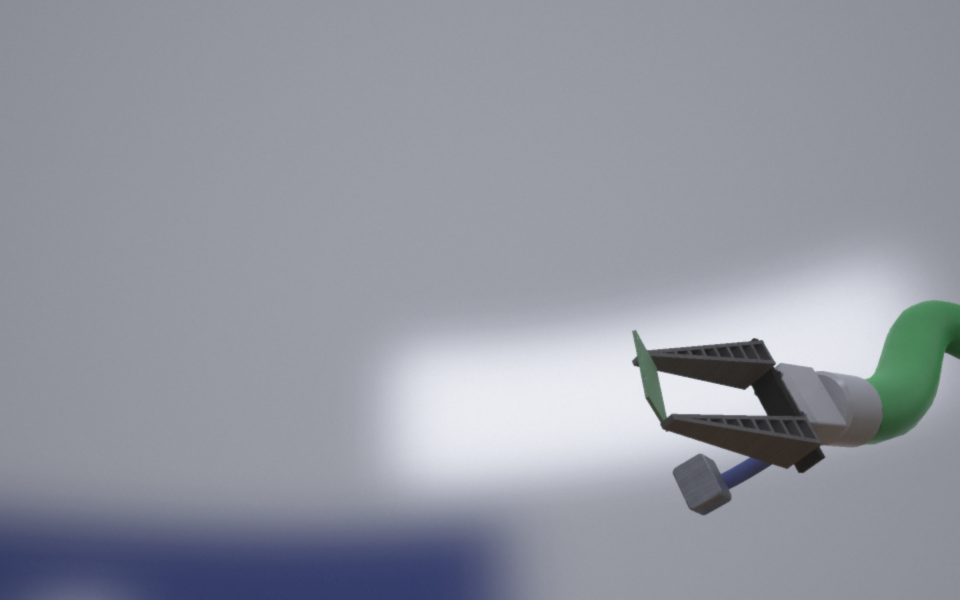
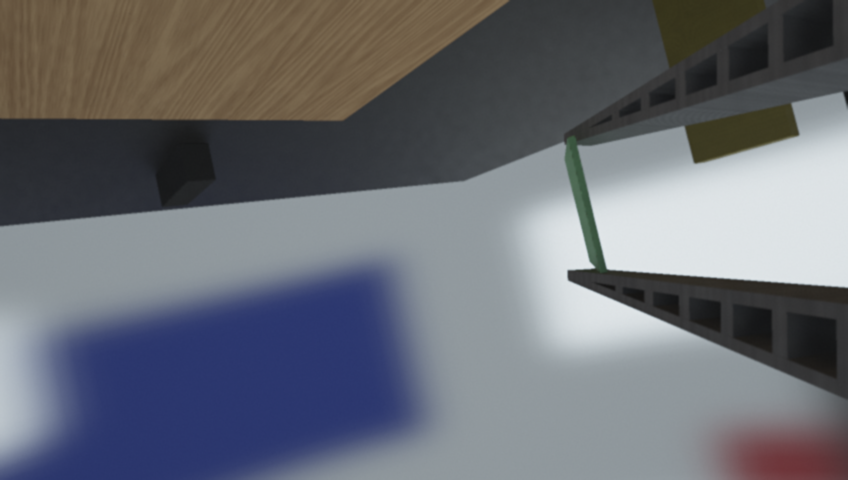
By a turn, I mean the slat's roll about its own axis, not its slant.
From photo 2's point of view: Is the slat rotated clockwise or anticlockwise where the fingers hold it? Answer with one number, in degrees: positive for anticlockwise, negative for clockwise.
+12
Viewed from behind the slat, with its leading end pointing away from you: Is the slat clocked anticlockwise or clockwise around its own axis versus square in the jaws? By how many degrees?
12° anticlockwise
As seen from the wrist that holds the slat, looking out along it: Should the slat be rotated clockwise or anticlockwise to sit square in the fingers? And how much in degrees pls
12° clockwise
